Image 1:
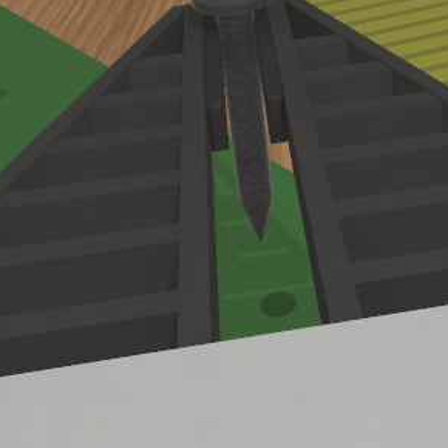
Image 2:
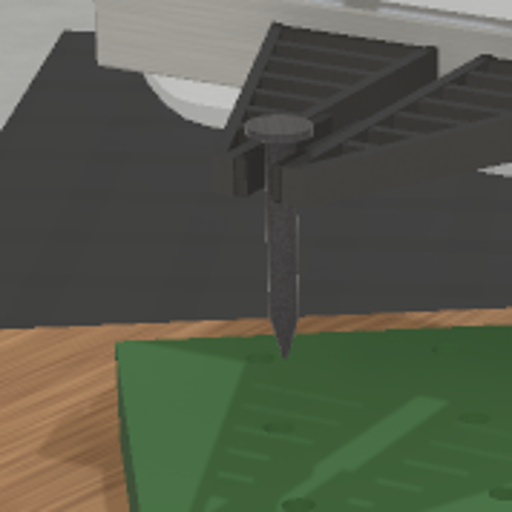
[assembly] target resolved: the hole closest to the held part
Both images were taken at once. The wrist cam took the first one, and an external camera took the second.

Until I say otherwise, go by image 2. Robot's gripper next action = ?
Move the held part 0.0010 m left and 0.0005 m to the far side. Then guide it straight in.
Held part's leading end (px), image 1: (260, 238)
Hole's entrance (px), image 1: (278, 304)
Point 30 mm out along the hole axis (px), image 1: (252, 65)
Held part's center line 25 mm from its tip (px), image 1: (236, 29)
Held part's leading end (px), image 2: (285, 358)
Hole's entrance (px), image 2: (278, 427)
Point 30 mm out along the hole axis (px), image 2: (272, 192)
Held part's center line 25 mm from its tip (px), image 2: (280, 159)
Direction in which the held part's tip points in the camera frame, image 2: [-0.04, 0.90, 0.43]
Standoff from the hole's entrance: 0.0092 m
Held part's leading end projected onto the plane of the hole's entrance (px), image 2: (287, 429)
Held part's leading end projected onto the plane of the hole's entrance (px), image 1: (268, 306)
